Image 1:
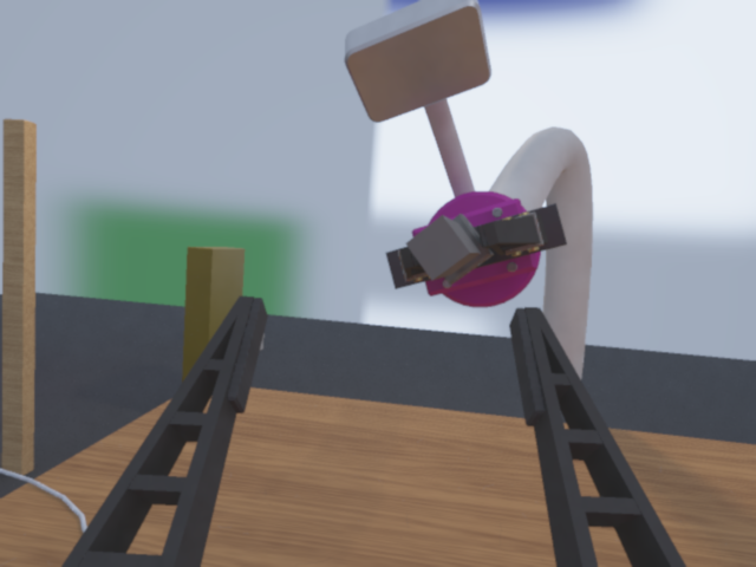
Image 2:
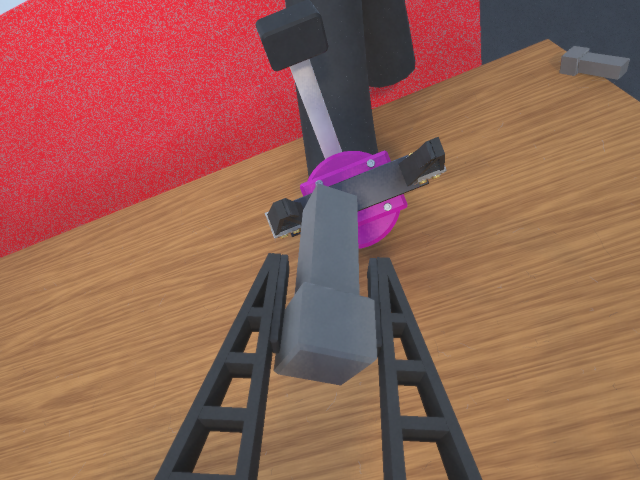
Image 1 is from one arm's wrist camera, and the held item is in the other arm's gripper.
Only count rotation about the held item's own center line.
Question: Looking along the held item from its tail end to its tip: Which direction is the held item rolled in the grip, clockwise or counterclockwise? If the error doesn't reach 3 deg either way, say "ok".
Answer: Clockwise
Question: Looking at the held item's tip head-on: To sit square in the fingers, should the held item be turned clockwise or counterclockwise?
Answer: Clockwise
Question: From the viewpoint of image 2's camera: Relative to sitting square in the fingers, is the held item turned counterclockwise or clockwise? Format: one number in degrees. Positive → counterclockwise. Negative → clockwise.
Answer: -21
